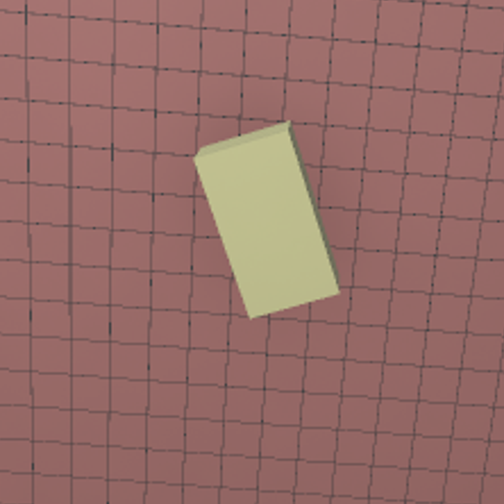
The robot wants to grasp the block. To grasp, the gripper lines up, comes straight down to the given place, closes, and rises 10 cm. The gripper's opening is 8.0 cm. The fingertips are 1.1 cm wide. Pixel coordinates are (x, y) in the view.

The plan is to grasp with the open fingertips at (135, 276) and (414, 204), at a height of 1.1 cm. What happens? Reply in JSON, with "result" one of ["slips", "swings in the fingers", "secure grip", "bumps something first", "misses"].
{"result": "secure grip"}
